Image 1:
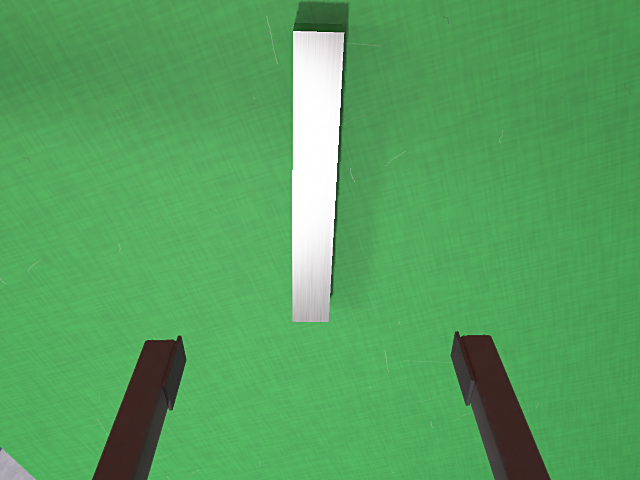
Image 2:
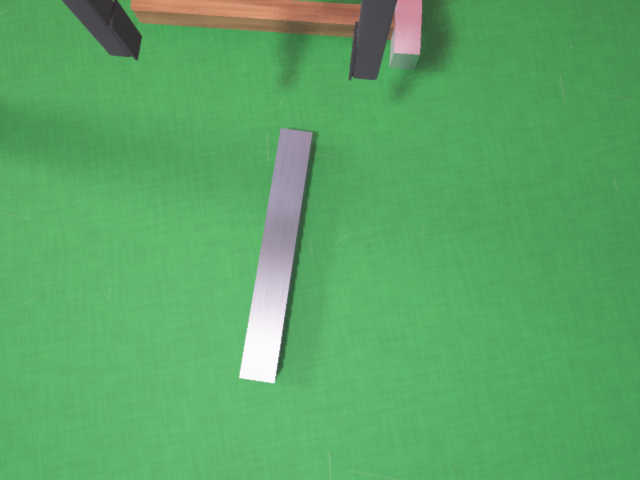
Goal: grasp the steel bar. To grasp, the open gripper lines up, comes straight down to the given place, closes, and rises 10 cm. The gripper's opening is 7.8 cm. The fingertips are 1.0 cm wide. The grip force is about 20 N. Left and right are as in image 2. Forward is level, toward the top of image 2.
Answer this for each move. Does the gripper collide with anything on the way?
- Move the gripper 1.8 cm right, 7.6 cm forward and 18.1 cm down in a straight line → No.
